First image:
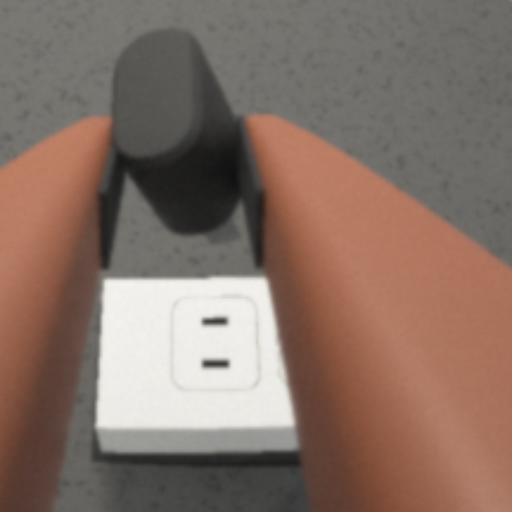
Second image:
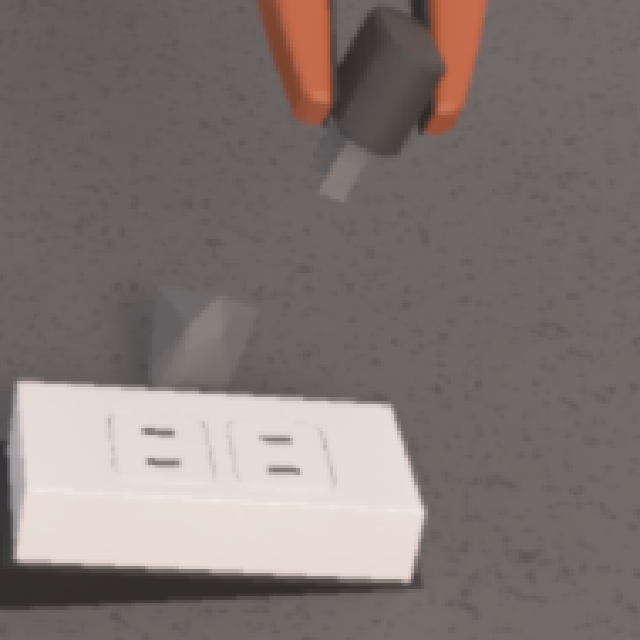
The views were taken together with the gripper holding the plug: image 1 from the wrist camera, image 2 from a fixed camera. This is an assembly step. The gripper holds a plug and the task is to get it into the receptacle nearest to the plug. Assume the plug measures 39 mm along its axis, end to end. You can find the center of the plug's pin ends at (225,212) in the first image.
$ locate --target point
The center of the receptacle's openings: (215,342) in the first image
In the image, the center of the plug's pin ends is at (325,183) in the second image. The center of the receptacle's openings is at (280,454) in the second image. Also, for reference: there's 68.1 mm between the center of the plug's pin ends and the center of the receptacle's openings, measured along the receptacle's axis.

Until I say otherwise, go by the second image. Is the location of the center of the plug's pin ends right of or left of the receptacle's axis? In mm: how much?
left, 1.0 mm
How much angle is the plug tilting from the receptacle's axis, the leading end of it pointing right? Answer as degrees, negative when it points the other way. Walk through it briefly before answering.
Leading end at (325,183)
30 mm back along its center line: (390,70)
If it were straight, that would be at (347,60)
The difference has a component of 44.1 px right
At about 4.61 px/mm, that's 44.1 / 4.61 = 9.6 mm
Its tail end leans asin(9.6 / 30) = 19° that way, so its leading end points left
Answer: -19
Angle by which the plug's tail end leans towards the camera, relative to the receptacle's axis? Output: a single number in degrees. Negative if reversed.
-6
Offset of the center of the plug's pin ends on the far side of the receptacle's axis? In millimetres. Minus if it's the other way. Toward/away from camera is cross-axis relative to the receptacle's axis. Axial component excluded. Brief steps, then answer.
The second image: leading end at (325,183), receptacle at (280,454)
The first image: leading end at (225,212), receptacle at (215,342)
Let g be the gap along the axis, d the offset away from the second image's camera, and s the offset to the right in the second image
s ≈ -1.0 mm
In the second image it looks 60.3 mm out along the axis: 0.85 g + 0.53 d = 60.3
In the first image it looks 25.6 mm out along the axis: 0.44 g - 0.89 d + 0.13 s = 25.6
Solving: g = 68.0 mm, d = 4.7 mm
Answer: 4.7
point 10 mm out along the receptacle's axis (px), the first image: (216,325)
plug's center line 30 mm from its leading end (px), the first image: (173,122)
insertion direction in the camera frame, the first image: [0.05, 0.70, 0.71]
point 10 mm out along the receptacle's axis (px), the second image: (286,417)
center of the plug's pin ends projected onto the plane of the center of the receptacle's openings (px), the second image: (278,442)
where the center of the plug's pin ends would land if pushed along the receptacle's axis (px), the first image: (215,359)
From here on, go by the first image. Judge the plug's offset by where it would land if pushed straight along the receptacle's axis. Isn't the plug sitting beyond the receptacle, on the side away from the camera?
No
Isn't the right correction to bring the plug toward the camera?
No
